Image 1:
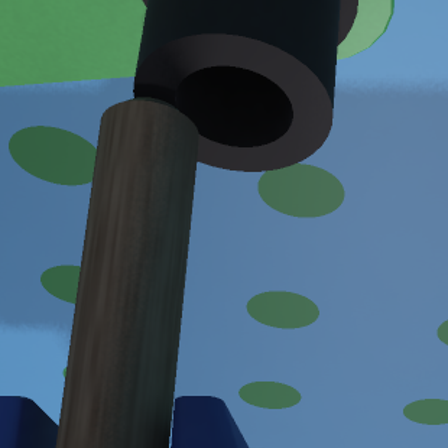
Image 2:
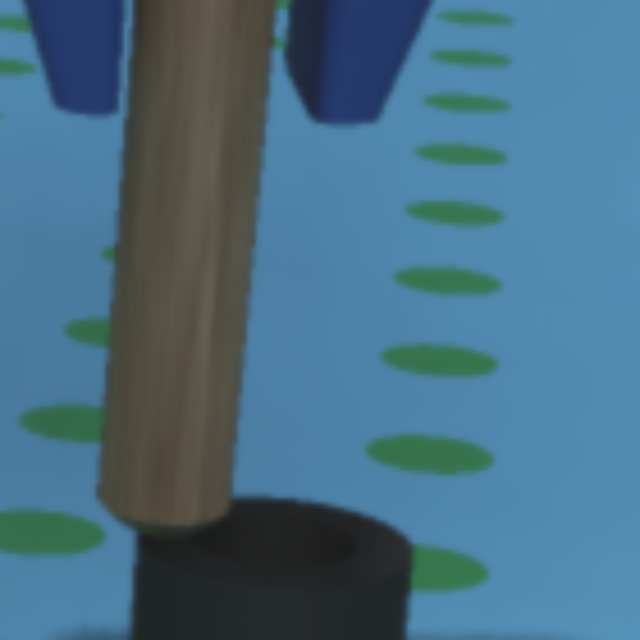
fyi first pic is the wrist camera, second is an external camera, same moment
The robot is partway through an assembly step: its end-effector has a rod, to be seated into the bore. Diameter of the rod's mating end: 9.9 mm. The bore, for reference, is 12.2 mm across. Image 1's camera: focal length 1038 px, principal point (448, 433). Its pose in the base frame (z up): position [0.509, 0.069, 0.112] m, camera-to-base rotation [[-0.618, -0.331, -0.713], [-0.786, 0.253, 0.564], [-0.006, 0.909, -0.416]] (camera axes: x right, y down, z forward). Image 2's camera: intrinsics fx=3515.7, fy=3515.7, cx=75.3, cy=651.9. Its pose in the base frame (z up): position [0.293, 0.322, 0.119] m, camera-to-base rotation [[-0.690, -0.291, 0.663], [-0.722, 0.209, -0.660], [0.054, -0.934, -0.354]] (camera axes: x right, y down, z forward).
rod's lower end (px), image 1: (152, 117)
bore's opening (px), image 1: (234, 108)
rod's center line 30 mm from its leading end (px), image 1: (120, 383)
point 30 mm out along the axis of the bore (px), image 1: (205, 360)
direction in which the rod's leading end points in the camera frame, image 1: [0.00, -0.94, 0.34]
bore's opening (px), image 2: (274, 540)
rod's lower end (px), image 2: (162, 518)
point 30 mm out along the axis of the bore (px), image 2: (306, 138)
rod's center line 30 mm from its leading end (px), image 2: (195, 123)
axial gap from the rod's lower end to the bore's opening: 1.4 mm
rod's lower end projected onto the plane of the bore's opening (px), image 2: (160, 537)
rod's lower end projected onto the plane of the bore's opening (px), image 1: (153, 107)
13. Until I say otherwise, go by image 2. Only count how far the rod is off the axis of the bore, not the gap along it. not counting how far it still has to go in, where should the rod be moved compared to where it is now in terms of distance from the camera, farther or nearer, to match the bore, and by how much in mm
farther, 1.1 mm
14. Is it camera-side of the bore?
Yes.
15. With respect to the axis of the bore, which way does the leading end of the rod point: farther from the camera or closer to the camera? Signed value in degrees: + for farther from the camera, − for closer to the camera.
4
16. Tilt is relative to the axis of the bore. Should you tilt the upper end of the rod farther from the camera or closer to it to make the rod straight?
farther
